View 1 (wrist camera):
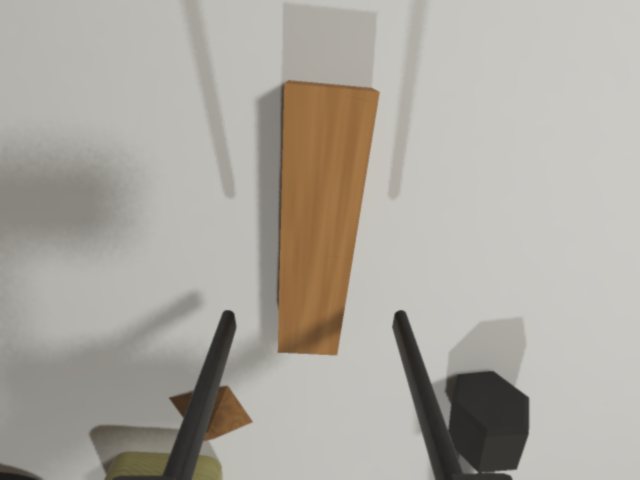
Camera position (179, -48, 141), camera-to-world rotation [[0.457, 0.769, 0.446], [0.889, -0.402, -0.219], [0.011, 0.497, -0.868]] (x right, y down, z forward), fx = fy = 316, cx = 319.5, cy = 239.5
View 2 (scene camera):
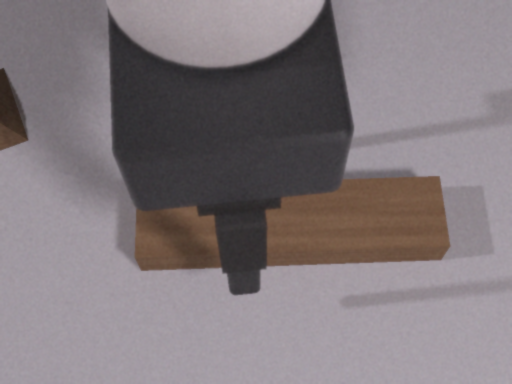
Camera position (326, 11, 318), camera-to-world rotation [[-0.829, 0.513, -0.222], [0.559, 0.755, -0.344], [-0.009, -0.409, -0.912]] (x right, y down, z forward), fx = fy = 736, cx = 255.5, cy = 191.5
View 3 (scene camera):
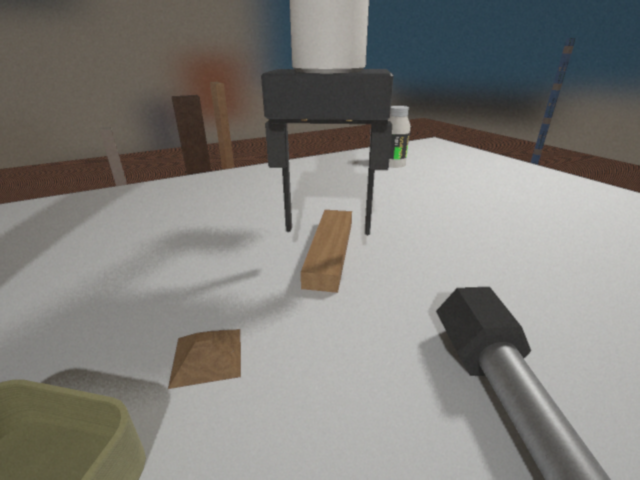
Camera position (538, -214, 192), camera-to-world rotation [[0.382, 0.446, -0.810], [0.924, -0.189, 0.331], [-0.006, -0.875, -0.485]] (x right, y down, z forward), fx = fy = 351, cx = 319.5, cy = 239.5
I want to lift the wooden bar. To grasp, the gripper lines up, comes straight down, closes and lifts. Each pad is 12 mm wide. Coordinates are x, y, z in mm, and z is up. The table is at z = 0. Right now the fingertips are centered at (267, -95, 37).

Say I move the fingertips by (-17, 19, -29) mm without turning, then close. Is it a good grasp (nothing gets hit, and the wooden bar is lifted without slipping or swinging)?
Yes

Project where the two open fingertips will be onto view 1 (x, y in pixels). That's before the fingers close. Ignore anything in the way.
(262, 238) and (404, 239)

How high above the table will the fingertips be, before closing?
8 mm

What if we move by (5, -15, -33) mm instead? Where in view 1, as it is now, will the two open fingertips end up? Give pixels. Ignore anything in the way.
(232, 290) and (357, 290)

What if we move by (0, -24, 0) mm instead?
(192, 336) and (342, 336)

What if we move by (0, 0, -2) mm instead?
(237, 315) and (391, 315)
